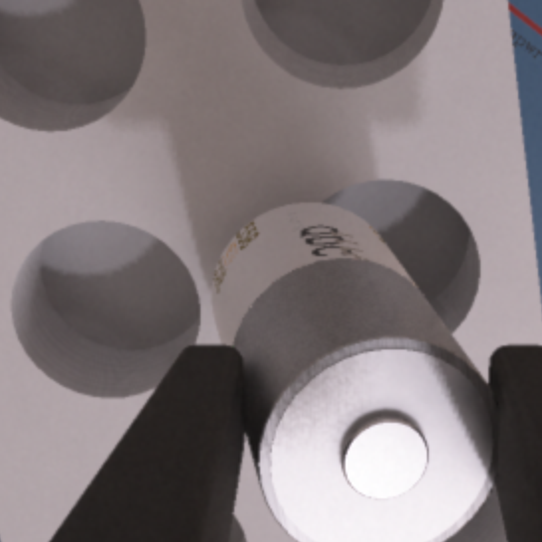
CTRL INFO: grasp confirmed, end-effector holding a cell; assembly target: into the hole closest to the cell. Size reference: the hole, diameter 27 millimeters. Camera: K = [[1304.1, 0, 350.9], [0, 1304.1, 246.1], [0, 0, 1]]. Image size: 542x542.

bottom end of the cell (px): (304, 291)
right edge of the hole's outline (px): (480, 273)
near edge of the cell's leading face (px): (305, 201)
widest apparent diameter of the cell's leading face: 187 px
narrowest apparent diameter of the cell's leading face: 173 px
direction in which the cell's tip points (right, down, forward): [-0.19, -0.30, 0.93]
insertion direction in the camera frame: [0.00, -0.31, 0.95]
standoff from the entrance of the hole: 3.8 mm
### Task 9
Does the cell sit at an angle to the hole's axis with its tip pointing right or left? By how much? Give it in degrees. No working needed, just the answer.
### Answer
left, 11.2 degrees
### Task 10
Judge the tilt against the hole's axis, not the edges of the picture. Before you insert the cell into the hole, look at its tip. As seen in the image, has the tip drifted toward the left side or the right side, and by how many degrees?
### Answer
The left side, 11.2 degrees
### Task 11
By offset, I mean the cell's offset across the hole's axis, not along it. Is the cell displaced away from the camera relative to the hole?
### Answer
Yes
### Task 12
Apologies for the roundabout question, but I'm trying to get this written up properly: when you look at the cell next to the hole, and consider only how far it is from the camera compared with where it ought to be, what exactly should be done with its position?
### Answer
Move it closer to the camera
